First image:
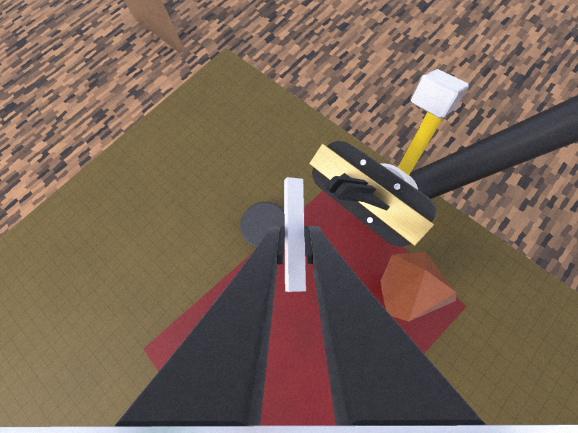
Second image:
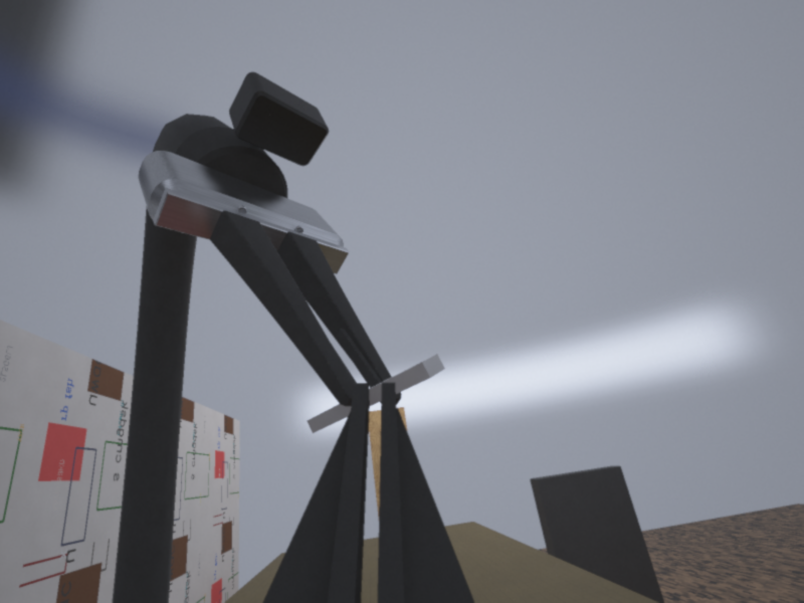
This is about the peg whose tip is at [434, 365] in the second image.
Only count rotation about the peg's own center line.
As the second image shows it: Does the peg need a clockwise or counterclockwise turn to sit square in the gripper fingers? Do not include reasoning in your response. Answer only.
clockwise
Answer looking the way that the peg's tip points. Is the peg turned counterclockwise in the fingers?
no
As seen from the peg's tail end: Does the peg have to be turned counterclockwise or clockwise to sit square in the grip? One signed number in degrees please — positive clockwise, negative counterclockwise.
-21
